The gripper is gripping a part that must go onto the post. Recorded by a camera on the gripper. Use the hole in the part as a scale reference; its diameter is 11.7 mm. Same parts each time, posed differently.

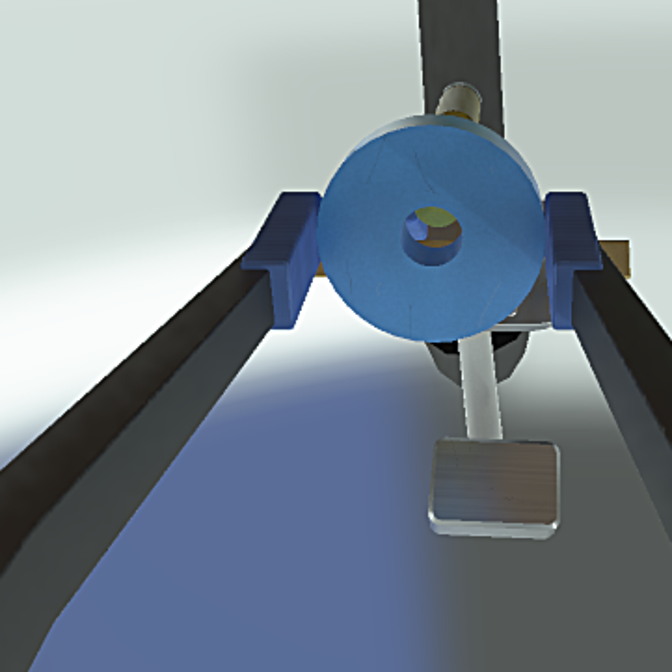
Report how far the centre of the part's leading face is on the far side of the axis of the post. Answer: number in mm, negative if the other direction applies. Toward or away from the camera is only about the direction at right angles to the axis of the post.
-0.1
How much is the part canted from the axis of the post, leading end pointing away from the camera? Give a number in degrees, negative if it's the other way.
0.0

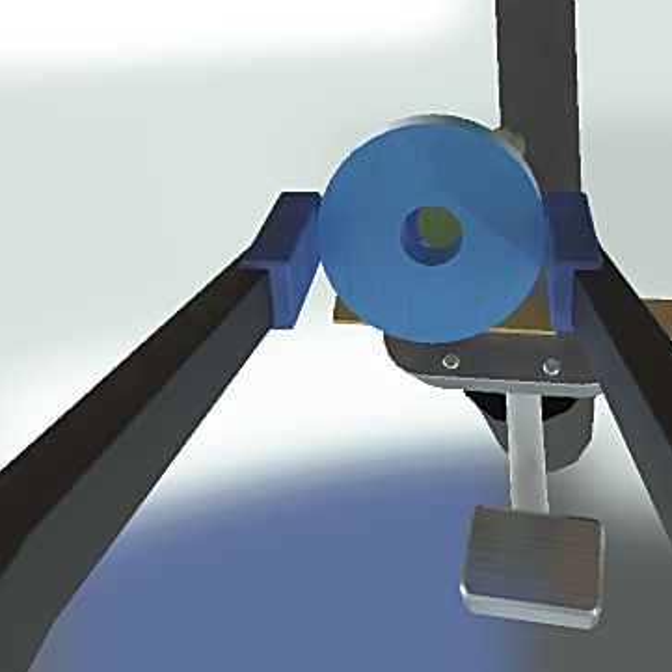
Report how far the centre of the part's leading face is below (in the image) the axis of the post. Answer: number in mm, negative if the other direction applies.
-1.9
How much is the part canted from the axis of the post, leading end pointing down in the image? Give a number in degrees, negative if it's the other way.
-4.5

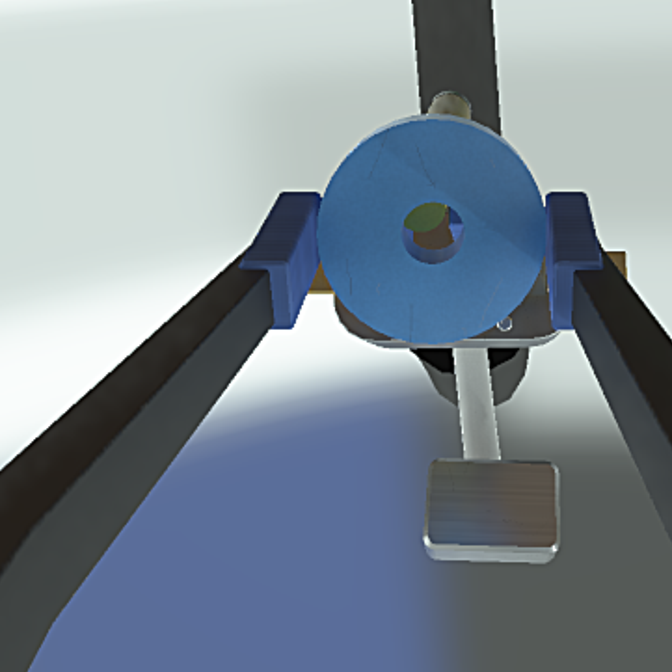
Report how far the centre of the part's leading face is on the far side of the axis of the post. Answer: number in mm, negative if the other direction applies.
0.6
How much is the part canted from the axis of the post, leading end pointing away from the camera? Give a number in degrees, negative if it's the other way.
5.0

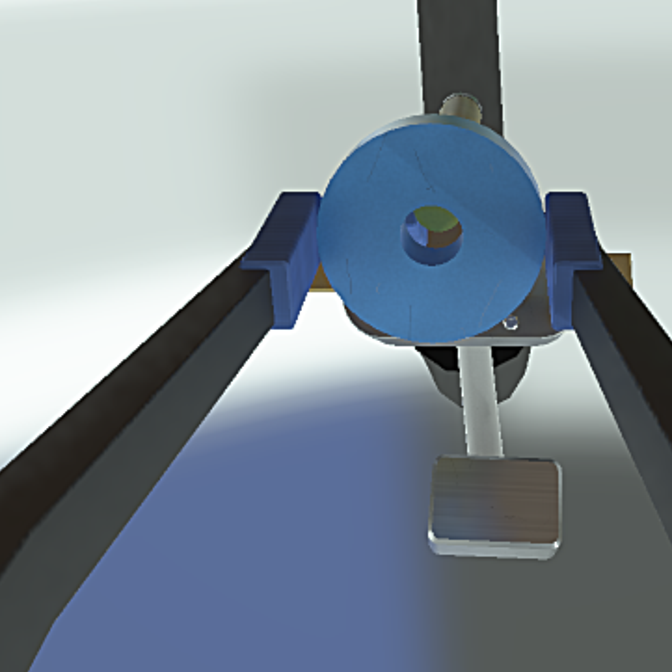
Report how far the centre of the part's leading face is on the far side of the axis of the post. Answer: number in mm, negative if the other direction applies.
0.0
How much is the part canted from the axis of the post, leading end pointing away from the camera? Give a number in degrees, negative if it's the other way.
0.0

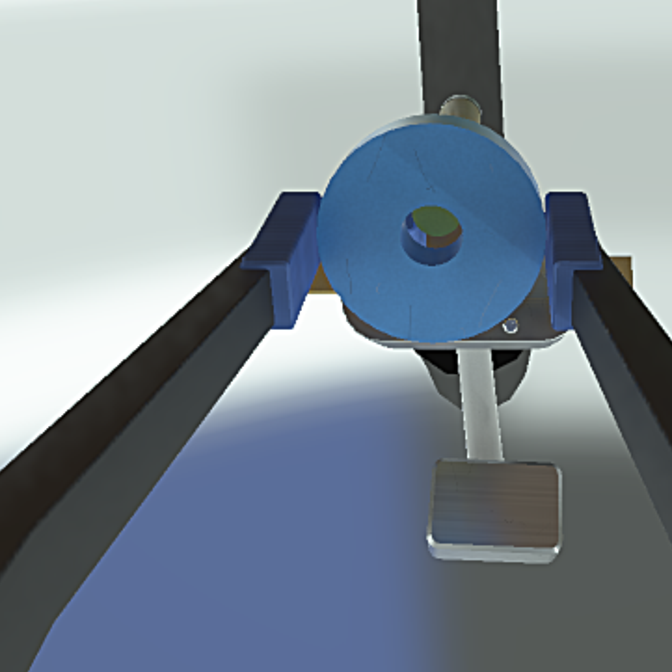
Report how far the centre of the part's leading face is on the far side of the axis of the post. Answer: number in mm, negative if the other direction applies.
-0.5
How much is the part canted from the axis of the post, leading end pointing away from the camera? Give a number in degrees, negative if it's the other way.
0.0

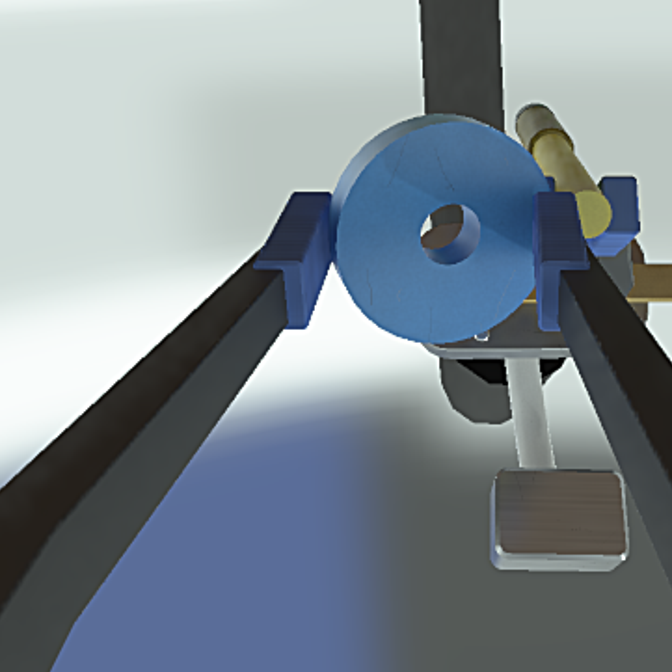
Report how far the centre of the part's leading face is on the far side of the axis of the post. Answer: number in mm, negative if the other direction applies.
-8.9
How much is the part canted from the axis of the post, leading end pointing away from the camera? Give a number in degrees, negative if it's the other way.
-4.9
